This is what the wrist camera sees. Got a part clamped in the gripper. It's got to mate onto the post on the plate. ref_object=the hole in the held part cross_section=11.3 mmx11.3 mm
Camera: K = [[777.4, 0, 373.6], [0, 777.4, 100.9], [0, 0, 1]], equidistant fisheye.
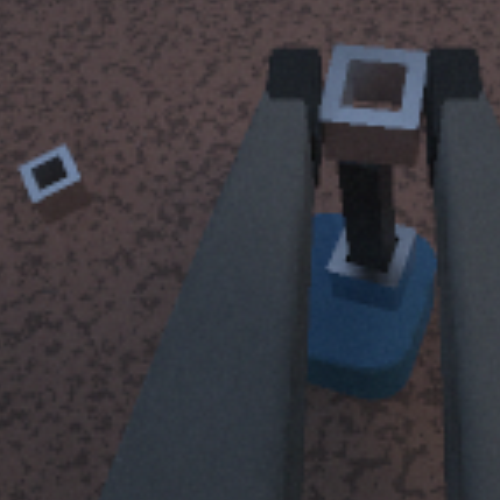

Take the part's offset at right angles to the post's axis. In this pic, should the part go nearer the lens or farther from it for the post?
Farther

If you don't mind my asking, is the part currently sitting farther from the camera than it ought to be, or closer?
closer

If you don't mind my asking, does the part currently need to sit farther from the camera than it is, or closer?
farther

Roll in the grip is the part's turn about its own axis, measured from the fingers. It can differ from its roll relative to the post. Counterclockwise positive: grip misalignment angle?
-8°

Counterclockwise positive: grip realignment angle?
+8°

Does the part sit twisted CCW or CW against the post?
It sits twisted 9° CCW.

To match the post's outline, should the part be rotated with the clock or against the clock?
with

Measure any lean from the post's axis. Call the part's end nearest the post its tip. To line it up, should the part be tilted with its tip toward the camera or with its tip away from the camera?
Tilt it 7° with its tip toward the camera.

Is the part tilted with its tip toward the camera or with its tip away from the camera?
It's tilted 7° with its tip away from the camera.

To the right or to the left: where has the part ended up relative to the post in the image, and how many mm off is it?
To the right, 3.0 mm
